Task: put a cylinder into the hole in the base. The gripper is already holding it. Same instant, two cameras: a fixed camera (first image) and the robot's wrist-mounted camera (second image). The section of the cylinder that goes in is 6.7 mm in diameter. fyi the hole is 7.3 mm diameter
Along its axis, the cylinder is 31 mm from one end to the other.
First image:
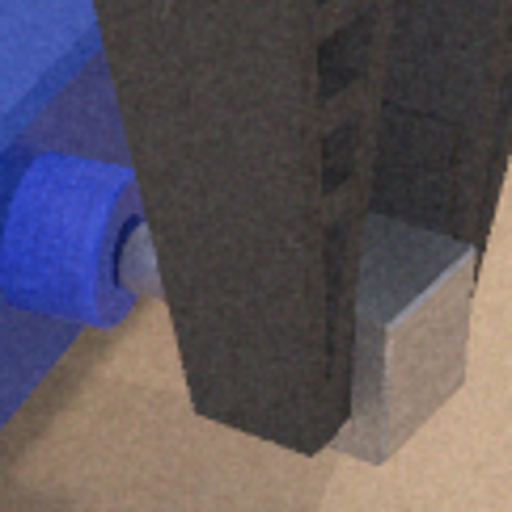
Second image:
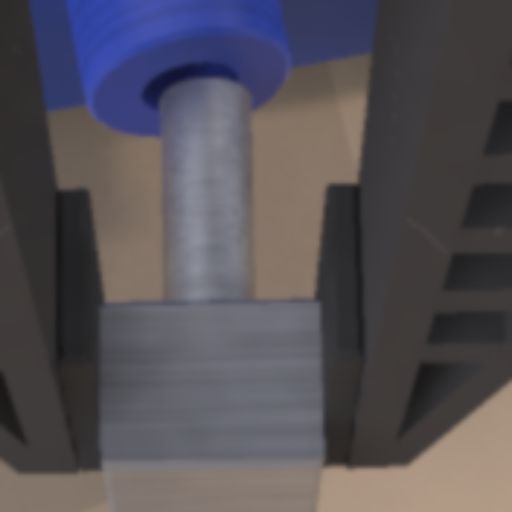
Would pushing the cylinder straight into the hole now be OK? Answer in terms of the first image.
Not yet. Tilt the cylinder's tail end 5° up in the image and 8° away from the camera, pivoting on its leading end. Move the cylinder 1.4 mm toward the camera. Then push it straight in.
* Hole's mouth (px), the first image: [127, 251]
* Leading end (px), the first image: [138, 256]
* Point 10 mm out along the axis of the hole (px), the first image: [227, 274]
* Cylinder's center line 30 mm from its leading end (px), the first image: [424, 355]
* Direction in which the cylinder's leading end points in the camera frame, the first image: [-0.78, -0.32, 0.54]
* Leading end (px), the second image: [206, 100]
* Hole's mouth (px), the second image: [190, 88]
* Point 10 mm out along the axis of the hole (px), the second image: [215, 214]
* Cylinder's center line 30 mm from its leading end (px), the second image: [213, 491]
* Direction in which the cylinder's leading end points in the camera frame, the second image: [-0.02, -0.99, 0.17]
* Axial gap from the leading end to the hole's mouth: 0.7 mm
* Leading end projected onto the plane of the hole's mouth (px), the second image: [204, 91]
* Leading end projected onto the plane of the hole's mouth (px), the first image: [131, 254]
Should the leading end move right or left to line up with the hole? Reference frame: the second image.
Left
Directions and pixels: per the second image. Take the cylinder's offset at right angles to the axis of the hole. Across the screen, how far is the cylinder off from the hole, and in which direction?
1.0 mm to the right
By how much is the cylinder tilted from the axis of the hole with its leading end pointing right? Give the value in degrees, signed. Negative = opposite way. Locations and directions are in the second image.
10
